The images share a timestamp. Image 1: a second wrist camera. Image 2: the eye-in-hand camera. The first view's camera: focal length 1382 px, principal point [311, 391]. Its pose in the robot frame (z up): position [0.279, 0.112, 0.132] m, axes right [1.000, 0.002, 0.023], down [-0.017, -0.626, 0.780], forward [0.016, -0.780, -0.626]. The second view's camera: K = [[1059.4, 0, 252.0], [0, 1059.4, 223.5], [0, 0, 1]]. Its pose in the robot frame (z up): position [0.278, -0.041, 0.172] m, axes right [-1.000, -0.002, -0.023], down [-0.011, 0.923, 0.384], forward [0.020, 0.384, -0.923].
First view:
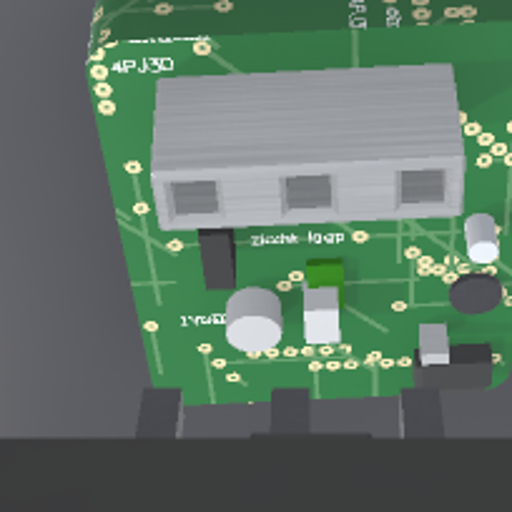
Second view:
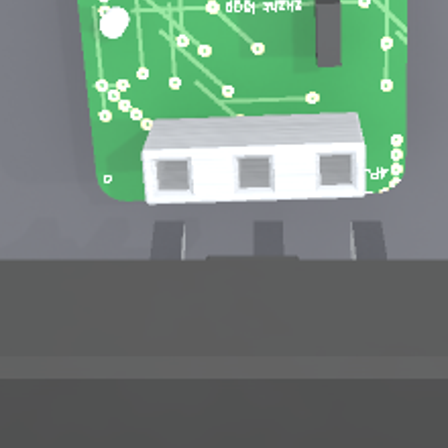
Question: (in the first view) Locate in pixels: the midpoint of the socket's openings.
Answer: [309, 196]
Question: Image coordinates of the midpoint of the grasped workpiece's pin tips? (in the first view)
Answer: [291, 402]
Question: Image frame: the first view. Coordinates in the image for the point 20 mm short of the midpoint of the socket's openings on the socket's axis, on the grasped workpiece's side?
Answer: [313, 341]
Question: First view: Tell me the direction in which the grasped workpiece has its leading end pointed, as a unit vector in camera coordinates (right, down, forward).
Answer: [0.00, -0.60, 0.80]
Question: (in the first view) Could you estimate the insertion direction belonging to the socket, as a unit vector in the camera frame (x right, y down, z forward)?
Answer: [-0.02, -0.78, 0.63]
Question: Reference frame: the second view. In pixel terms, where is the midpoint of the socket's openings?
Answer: [253, 174]
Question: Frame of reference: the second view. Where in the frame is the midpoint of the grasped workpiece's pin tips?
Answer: [267, 232]
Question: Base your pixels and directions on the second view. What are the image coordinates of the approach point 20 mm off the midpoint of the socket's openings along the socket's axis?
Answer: [250, 227]
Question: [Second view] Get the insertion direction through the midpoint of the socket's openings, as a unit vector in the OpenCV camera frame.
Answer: [0.02, -0.38, 0.92]
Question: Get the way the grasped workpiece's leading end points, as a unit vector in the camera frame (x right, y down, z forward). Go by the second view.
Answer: [0.00, -0.60, 0.80]
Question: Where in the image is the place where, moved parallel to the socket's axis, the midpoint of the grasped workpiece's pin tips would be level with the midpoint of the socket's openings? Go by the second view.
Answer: [269, 162]
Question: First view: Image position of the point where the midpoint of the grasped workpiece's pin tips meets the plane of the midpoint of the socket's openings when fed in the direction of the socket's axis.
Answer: [287, 210]
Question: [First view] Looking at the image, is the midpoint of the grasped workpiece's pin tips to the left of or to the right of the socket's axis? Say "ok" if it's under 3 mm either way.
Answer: ok
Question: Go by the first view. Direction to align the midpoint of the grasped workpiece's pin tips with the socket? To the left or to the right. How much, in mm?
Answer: Right, 2.3 mm
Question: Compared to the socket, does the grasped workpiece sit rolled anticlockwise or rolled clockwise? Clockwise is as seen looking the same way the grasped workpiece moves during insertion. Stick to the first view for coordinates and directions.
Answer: Clockwise
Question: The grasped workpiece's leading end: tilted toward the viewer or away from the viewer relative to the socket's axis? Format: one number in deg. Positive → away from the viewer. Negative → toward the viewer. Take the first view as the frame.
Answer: 14
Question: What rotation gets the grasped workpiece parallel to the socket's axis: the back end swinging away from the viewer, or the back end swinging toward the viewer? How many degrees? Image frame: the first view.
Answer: Away, 14°
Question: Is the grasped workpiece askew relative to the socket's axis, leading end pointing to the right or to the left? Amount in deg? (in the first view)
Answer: Right, 1°
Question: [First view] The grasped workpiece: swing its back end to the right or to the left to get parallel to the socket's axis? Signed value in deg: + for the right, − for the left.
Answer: 1
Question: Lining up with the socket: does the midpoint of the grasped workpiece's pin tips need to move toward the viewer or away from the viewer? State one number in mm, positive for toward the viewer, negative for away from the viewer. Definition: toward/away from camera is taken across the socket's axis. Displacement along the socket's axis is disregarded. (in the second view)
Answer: -2.0
